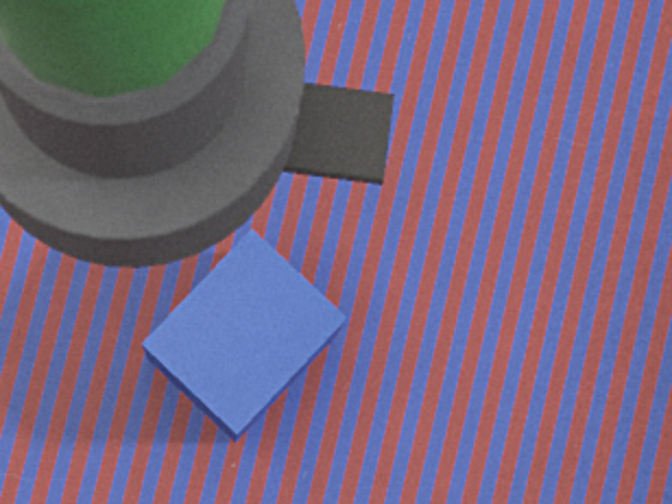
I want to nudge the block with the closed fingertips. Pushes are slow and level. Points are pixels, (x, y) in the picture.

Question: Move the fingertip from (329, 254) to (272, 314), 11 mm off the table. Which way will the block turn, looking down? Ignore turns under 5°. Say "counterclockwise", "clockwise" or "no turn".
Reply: no turn
